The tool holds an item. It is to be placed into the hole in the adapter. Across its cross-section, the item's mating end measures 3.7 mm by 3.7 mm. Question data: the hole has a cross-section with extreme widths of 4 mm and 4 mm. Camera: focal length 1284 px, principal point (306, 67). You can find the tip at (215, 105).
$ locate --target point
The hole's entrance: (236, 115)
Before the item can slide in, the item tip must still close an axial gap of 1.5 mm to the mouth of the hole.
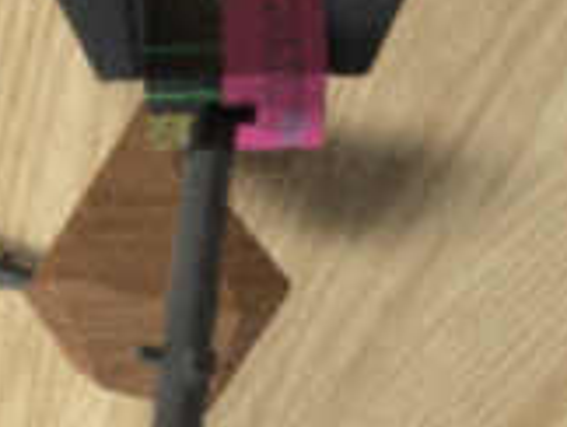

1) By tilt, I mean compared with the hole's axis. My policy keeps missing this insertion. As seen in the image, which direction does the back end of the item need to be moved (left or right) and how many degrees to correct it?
Right, 7 degrees

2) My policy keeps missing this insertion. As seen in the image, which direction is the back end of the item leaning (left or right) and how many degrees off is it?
Left, 7 degrees

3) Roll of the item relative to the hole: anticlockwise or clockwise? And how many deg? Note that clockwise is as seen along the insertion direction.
Can't tell exactly from this view: somewhere between 33 deg clockwise and 6 deg anticlockwise. I'd look again from closer, or from another side.

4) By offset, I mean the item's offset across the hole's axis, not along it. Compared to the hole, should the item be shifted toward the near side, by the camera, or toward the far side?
Toward the far side, 4 mm.

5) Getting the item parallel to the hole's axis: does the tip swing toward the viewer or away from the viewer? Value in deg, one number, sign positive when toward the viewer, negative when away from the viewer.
-9

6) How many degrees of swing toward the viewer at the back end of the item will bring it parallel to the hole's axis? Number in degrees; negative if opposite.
9

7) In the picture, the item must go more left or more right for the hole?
More right

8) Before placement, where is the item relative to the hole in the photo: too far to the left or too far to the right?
It's too far to the left.

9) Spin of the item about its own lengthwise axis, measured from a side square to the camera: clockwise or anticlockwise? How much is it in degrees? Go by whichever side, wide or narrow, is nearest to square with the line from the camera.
Hard to tell from this view: somewhere between 46 deg clockwise and 7 deg clockwise. A closer look or another angle would help.

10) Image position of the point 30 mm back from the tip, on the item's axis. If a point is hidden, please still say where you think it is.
(178, 416)

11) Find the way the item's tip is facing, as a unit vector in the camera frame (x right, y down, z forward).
[0.07, -0.88, 0.46]

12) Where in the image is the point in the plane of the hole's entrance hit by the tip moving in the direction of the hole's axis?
(215, 93)

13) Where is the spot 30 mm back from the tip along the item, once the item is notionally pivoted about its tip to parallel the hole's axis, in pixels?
(221, 399)

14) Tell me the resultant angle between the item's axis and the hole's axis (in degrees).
12 deg
